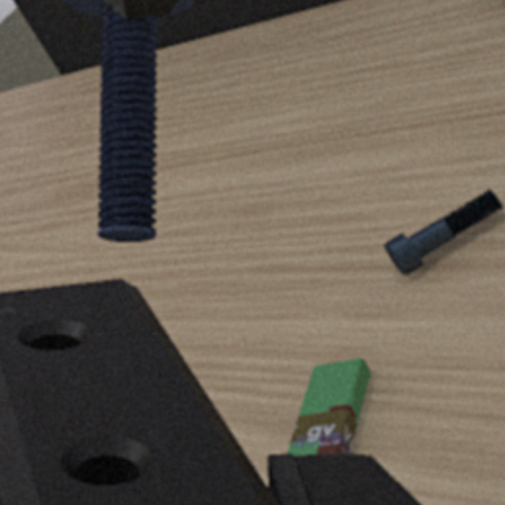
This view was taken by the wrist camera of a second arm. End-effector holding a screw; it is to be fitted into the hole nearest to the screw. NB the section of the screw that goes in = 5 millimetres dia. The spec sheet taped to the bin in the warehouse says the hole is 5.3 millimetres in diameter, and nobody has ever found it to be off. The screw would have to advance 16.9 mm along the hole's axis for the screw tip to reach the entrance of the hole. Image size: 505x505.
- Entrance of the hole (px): x=106, y=460
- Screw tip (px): x=126, y=237
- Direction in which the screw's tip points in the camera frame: [-0.04, 0.95, -0.32]
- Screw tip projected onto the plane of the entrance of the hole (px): x=134, y=425
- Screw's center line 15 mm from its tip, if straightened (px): x=119, y=55
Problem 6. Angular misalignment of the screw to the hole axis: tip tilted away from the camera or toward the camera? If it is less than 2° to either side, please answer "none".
Toward
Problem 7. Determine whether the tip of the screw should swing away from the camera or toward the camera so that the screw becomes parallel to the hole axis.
Away
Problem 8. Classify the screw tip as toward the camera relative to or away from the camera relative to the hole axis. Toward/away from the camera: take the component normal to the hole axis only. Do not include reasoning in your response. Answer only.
Away
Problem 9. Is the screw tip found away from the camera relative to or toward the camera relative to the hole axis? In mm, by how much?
Away, 5.4 mm
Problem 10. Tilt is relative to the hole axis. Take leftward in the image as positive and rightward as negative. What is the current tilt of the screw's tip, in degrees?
4°
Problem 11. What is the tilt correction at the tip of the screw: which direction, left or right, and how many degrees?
Right, 4°
